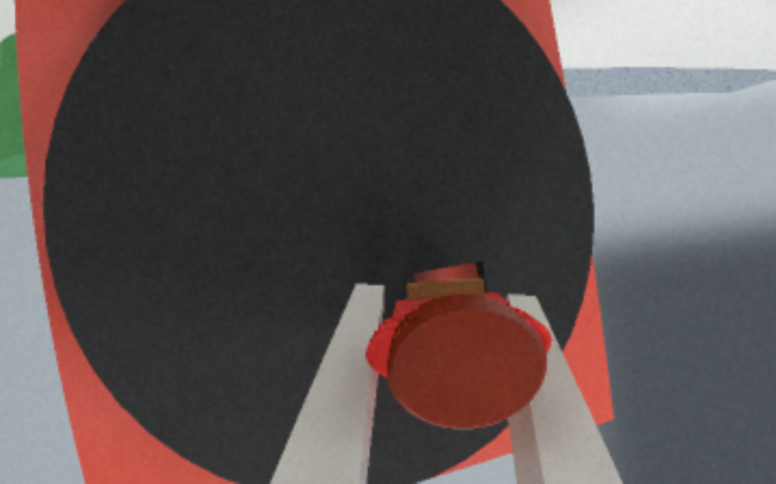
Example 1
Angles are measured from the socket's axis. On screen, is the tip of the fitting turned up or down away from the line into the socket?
up
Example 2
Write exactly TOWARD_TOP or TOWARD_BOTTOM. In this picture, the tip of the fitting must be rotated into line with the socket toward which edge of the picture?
TOWARD_BOTTOM
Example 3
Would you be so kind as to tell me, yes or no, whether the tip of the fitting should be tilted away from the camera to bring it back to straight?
No
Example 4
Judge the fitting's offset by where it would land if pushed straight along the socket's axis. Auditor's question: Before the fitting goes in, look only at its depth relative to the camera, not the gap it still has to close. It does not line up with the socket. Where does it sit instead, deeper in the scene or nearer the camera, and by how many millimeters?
Nearer the camera, 3.3 mm
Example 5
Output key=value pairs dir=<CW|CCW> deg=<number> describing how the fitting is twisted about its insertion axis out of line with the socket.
dir=CW deg=4
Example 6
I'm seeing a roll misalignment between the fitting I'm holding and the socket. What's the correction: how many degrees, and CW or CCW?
4° CCW
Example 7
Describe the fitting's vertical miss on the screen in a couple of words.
Too far down
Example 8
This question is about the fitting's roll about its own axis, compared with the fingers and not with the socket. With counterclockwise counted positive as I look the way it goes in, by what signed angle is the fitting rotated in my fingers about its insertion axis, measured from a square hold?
9°
